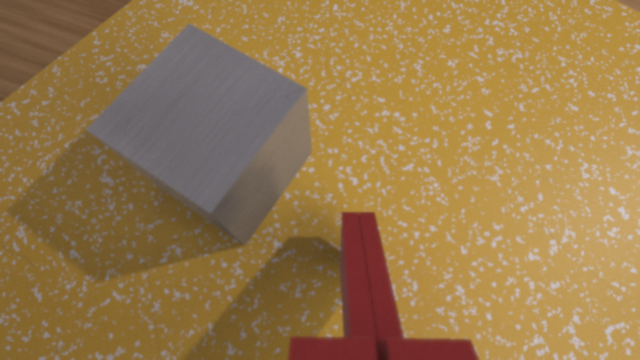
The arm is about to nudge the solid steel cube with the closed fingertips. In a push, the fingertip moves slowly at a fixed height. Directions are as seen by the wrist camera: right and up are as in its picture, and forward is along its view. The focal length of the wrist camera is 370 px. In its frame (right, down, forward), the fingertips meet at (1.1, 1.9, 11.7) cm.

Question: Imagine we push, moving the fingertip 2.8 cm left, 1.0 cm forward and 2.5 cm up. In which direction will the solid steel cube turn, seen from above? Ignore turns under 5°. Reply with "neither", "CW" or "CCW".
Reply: CCW

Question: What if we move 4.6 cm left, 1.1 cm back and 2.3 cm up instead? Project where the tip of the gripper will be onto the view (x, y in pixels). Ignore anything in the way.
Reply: (200, 164)

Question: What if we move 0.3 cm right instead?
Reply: (365, 238)

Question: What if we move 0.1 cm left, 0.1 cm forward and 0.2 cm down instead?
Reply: (353, 245)

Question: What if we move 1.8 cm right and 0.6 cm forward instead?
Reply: (408, 236)

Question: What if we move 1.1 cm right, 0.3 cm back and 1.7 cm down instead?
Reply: (391, 296)
